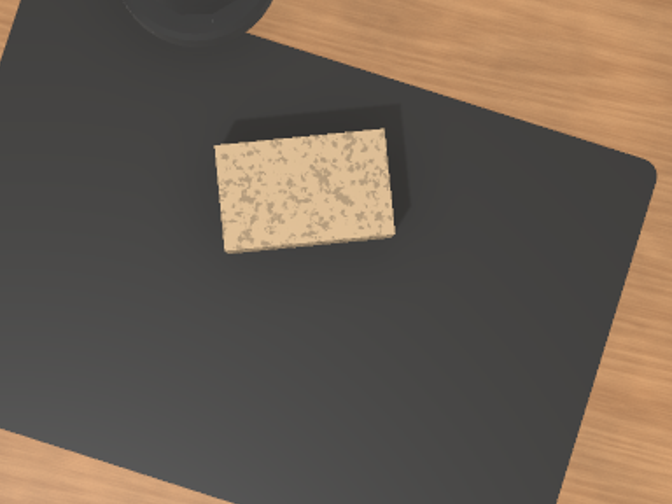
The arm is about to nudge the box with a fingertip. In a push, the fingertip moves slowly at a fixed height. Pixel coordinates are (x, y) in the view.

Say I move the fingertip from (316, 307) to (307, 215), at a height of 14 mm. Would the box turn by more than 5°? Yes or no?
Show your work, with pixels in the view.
In the view, it goes mostly up.
The center of mass is at (304, 192).
The push's line passes through the center of mass.
Pushing up, through the center of mass, slides it with almost no turn.
Answer: No
